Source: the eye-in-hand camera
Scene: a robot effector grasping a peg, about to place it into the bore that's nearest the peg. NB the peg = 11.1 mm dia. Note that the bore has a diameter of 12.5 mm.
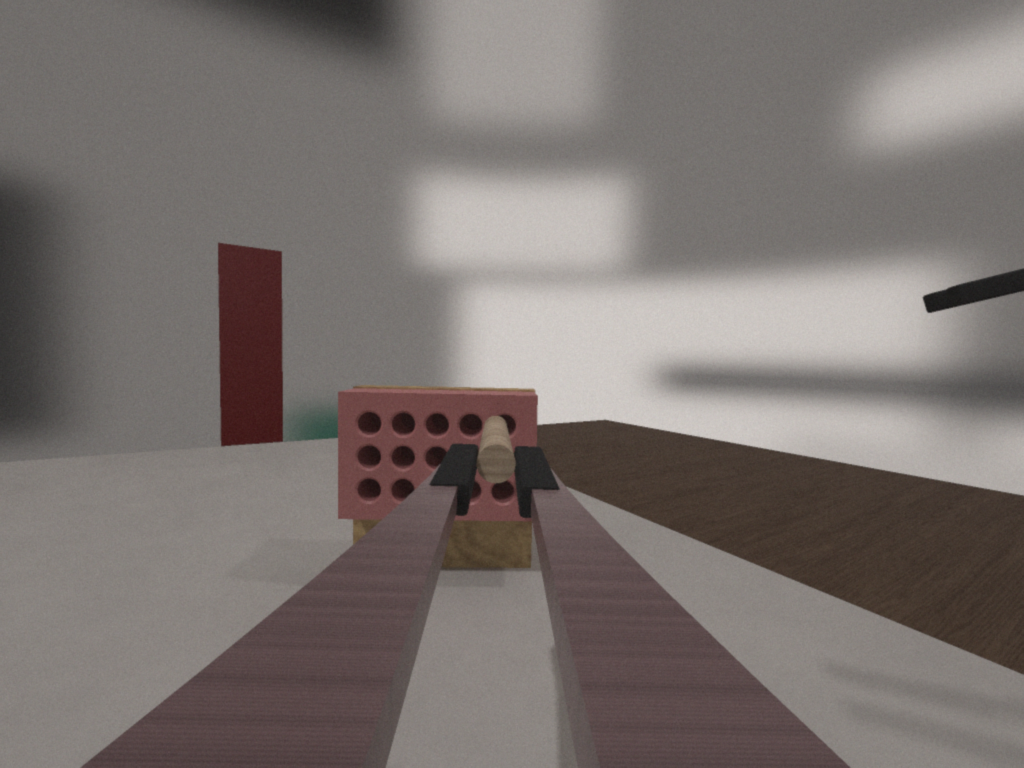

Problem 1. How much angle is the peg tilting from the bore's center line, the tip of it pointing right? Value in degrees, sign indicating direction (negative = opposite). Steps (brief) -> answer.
Tip at (495, 427)
50 mm back along its center line: (495, 443)
If it were straight, that would be at (494, 448)
The difference has a component of 1.6 px right
At about 2.7 px/mm, that's 1.6 / 2.7 = 0.6 mm
Its tail end leans asin(0.6 / 50) = 1° that way, so its tip points left
Answer: -1
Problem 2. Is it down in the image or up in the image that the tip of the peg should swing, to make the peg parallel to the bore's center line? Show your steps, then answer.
Tip at (495, 427)
50 mm back along its center line: (495, 443)
If it were straight, that would be at (494, 448)
The difference has a component of 5.0 px up in the image
At about 2.67 px/mm, that's 5.0 / 2.67 = 1.9 mm
Its tail end leans asin(1.9 / 50) = 2° that way, so its tip points down in the image
Answer: Up
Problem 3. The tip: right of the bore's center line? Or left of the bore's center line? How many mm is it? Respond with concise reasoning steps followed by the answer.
Tip at (495, 427), bore at (504, 426)
Gap along the axis ≈ 20.8 mm
Pushed straight in, it lands at (495, 421)
Its miss has a component of 8.7 px left
Scale that way ≈ 1.87 px/mm
Offset = 8.7 / 1.87 = 4.7 mm
Answer: Left, 4.7 mm
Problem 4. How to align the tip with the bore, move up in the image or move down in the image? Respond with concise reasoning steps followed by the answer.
Tip at (495, 427), bore at (504, 426)
Gap along the axis ≈ 20.8 mm
Pushed straight in, it lands at (495, 421)
Its miss has a component of 5.3 px up in the image
Scale that way ≈ 1.85 px/mm
Offset = 5.3 / 1.85 = 2.9 mm
Answer: Down
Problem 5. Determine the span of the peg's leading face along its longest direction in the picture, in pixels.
23 px
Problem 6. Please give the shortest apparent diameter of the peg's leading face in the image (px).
22 px
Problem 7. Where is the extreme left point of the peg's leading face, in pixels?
(484, 427)
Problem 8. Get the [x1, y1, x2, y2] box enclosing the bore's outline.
[492, 414, 516, 437]
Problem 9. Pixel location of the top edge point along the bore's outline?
(504, 414)
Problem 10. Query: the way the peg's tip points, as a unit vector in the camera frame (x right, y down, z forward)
[-0.04, -0.02, 1.00]
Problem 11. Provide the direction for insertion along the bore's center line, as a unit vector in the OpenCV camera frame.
[-0.03, -0.06, 1.00]
